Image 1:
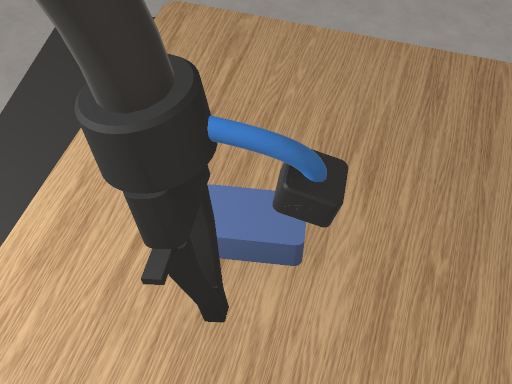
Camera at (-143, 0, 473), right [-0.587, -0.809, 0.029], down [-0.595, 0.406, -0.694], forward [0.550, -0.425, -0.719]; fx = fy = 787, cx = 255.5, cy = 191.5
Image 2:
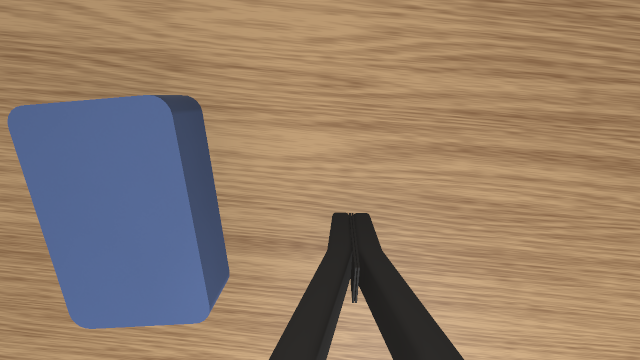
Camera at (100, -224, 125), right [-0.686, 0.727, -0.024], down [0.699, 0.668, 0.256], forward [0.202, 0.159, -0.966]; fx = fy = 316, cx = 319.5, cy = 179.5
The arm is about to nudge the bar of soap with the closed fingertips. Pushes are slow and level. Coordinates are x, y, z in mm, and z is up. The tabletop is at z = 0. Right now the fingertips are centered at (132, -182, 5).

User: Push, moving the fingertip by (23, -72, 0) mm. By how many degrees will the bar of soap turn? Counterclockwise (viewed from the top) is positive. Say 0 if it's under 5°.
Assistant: 22

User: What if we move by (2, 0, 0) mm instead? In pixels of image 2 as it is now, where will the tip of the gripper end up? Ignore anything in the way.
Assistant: (347, 231)

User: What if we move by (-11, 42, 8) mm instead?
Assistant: (444, 286)
